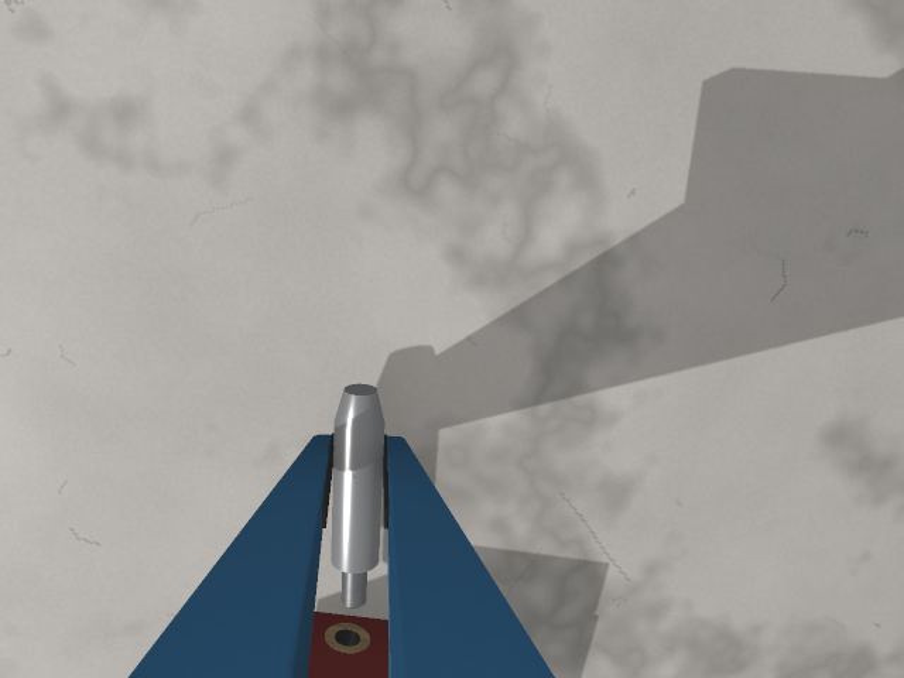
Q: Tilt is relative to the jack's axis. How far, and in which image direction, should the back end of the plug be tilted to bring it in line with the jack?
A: 8° to the right
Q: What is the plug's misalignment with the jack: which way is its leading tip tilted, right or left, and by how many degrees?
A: Right, 8 degrees
